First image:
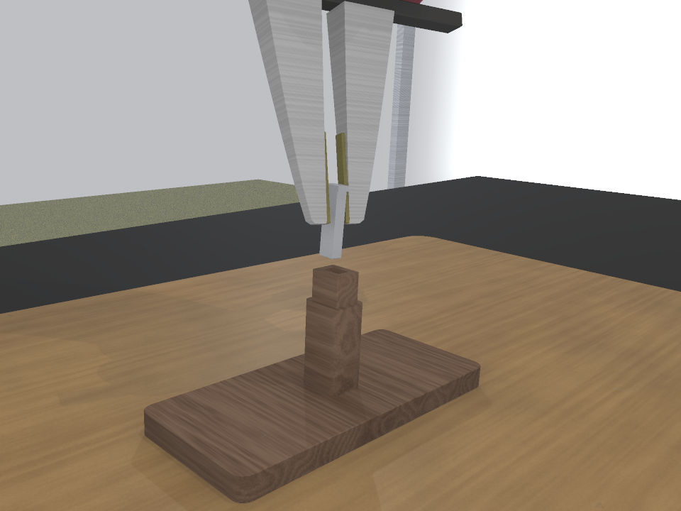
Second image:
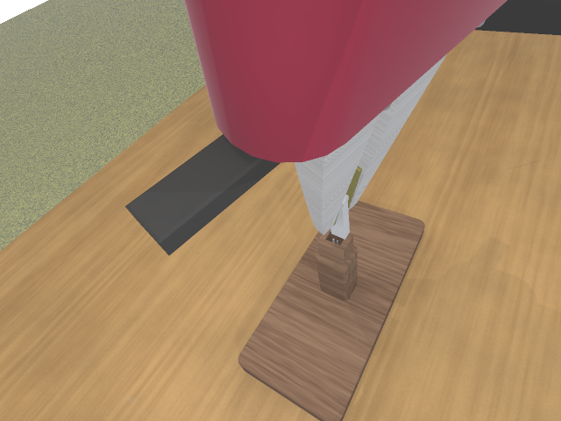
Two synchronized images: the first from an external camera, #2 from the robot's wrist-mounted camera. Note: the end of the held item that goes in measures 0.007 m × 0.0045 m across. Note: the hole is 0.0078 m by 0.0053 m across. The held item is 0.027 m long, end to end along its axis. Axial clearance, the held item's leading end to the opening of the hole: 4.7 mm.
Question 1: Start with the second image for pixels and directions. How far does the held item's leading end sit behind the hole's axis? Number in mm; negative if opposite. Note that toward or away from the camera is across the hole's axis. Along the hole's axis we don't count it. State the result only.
-1

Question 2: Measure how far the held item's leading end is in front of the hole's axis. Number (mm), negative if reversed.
+1

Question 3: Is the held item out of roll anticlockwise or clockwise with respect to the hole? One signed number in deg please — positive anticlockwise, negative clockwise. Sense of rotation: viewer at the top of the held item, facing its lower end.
-4

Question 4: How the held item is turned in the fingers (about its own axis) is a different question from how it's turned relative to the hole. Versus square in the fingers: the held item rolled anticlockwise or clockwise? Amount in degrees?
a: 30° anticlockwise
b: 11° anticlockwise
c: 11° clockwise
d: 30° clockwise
b
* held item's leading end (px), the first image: [330, 257]
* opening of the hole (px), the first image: [335, 270]
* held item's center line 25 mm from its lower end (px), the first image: [335, 189]
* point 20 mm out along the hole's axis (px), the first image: [338, 217]
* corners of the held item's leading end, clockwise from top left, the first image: [319, 255], [328, 254], [341, 258], [331, 259]
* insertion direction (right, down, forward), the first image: [-0.04, 0.97, 0.24]
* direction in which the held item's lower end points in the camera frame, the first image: [-0.08, 0.98, 0.20]
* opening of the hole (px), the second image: [335, 238]
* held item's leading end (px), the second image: [340, 233]
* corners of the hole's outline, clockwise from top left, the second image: [330, 231], [345, 236], [340, 245], [325, 239]
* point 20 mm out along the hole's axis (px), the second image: [333, 210]
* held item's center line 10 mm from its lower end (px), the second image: [339, 220]
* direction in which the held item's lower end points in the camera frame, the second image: [0.19, 0.61, 0.77]
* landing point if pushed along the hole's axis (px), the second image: [340, 239]
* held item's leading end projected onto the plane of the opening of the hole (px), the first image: [329, 269]

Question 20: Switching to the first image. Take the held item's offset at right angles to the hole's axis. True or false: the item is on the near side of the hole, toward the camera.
False

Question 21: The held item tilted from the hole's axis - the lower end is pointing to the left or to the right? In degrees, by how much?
left, 2°
